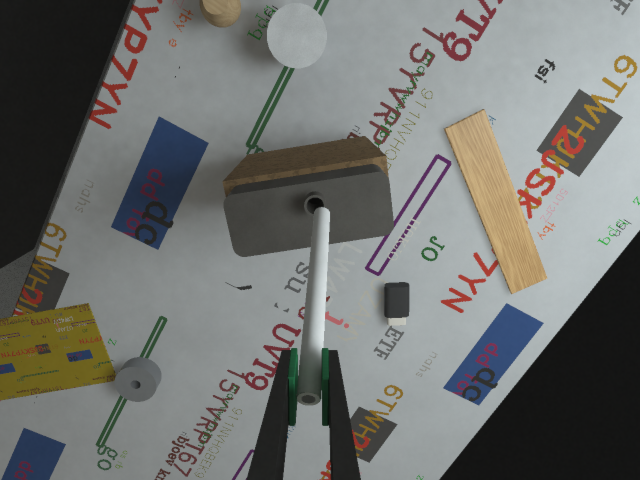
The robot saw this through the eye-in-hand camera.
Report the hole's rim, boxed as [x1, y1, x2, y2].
[306, 197, 323, 214]

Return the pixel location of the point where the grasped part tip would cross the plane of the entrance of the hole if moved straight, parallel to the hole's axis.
(320, 199)

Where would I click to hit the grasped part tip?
(322, 213)

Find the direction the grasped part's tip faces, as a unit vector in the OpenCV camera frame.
[0.05, -0.63, 0.78]

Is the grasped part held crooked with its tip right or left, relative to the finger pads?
Right

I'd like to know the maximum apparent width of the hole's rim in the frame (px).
18 px

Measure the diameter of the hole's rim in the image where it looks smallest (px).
17 px

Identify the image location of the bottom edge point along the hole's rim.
(315, 214)

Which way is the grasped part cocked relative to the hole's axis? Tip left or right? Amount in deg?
Right, 4°

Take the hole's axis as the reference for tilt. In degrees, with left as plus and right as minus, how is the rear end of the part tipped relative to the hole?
+4°

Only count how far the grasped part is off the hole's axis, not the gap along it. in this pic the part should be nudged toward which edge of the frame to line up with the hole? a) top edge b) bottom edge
b

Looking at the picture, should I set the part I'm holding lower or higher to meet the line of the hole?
lower

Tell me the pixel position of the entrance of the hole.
(315, 205)

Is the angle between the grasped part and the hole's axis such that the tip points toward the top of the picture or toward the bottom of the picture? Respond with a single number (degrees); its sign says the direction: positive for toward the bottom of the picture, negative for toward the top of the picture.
-20

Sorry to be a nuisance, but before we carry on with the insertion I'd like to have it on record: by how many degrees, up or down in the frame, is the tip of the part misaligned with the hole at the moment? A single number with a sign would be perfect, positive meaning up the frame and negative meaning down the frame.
+20°
